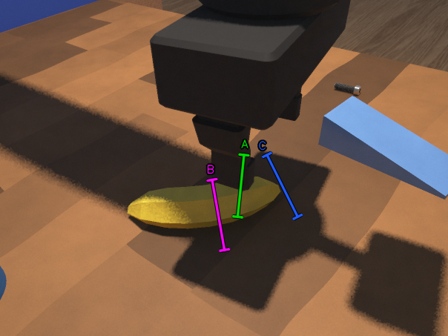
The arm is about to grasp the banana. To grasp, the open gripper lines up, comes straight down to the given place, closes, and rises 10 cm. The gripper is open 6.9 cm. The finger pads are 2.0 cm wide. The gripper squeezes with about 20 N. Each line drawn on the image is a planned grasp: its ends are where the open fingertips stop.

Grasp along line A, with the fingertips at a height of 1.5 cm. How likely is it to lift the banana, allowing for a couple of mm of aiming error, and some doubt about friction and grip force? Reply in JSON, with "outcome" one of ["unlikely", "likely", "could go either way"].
{"outcome": "unlikely"}
